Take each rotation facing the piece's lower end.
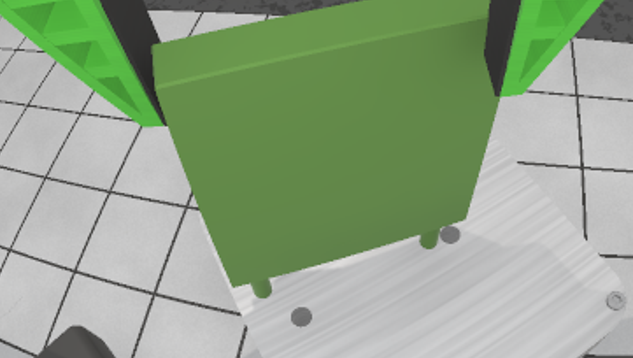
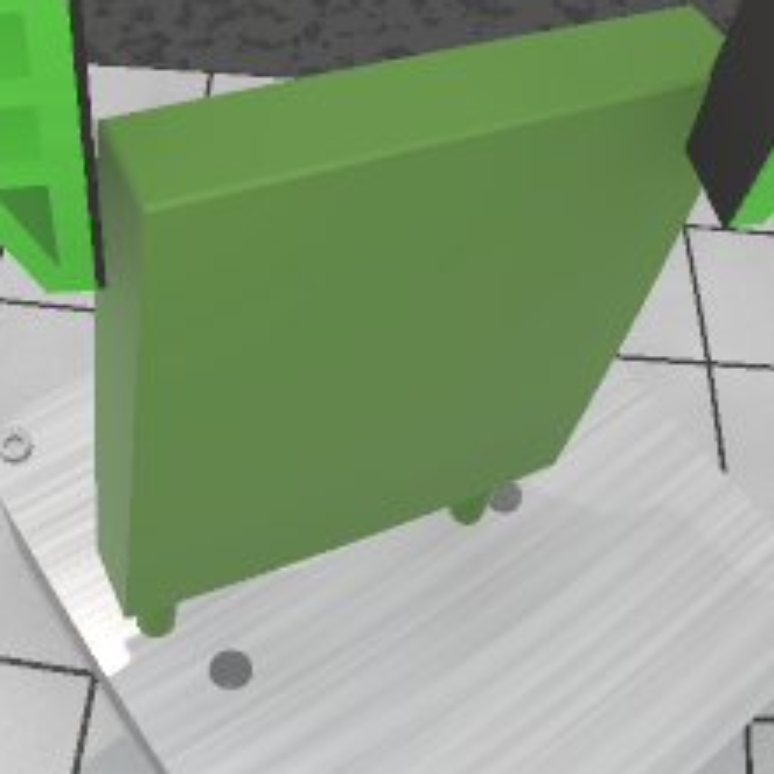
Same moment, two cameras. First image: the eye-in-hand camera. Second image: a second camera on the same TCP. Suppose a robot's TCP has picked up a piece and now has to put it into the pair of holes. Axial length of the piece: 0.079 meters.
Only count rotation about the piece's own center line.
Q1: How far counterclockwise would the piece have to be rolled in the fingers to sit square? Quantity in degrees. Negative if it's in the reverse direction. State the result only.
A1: 15

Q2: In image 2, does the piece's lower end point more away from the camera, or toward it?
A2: Away
